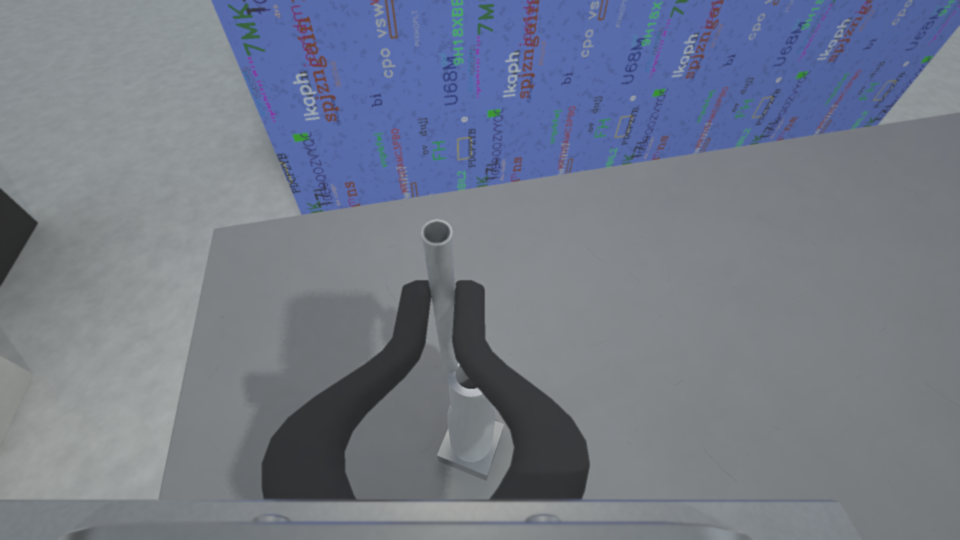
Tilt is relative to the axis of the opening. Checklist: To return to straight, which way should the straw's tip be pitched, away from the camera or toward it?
The tip should be pitched 11.1° toward the camera.
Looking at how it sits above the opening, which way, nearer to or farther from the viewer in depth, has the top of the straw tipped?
Toward the viewer
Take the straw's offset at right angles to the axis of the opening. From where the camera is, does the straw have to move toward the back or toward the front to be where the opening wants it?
front
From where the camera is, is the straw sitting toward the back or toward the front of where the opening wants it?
back
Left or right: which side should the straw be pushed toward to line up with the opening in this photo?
right
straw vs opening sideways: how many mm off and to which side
7.9 mm, left
